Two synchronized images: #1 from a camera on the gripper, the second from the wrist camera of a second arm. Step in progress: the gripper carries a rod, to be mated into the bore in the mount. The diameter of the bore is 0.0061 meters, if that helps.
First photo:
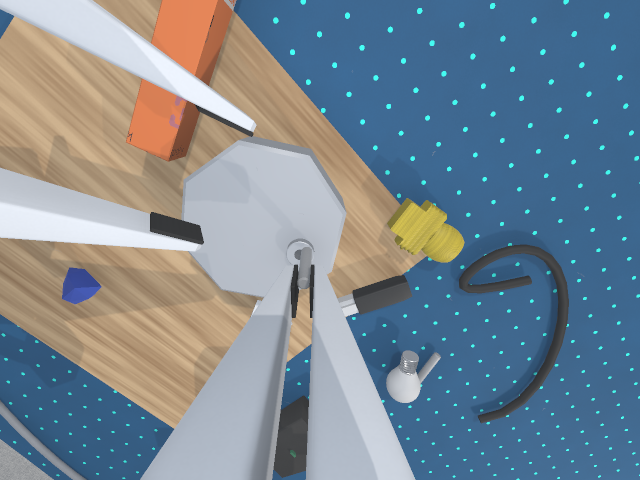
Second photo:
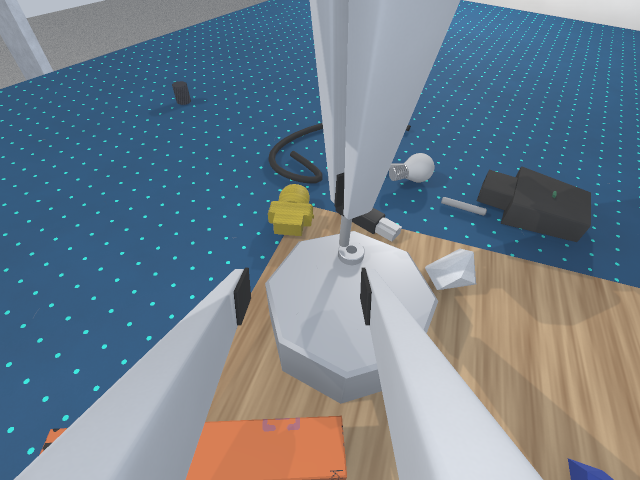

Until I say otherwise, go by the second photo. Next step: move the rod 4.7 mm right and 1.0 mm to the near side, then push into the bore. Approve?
Yes. It's already straight, so go ahead.
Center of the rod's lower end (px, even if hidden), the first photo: [306, 251]
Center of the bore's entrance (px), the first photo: [300, 254]
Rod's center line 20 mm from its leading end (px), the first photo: [305, 268]
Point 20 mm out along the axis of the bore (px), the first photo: [297, 272]
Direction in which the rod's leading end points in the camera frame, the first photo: [0.00, -0.36, 0.93]
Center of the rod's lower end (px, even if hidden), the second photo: [343, 244]
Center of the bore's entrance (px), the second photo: [351, 249]
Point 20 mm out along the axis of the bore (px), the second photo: [355, 223]
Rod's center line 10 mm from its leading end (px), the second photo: [345, 231]
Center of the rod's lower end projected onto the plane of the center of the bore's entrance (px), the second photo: [343, 247]
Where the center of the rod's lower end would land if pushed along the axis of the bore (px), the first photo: [306, 249]
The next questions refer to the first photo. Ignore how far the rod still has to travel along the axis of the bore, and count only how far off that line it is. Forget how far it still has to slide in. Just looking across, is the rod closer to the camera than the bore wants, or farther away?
closer
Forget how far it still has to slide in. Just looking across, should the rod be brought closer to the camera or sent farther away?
farther away
